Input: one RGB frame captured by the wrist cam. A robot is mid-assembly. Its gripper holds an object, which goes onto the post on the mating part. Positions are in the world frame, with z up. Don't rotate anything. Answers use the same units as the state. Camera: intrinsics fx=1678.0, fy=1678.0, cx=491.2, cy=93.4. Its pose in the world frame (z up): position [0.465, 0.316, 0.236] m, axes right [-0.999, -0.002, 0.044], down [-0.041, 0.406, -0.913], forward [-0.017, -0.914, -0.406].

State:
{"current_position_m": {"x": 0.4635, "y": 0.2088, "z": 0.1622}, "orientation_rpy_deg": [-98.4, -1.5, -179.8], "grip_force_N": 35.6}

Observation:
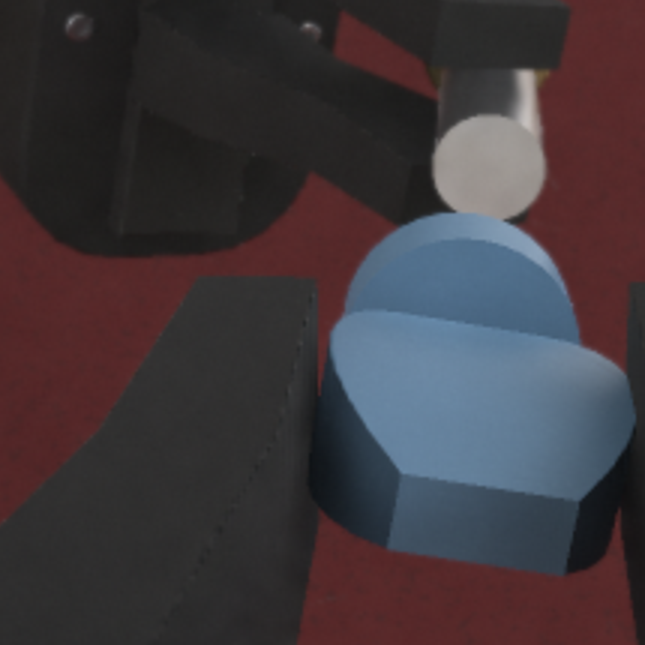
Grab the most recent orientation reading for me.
[-98.4, -1.5, -179.8]
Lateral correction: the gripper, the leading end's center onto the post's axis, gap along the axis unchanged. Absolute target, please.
{"x": 0.4603, "y": 0.2094, "z": 0.1584}
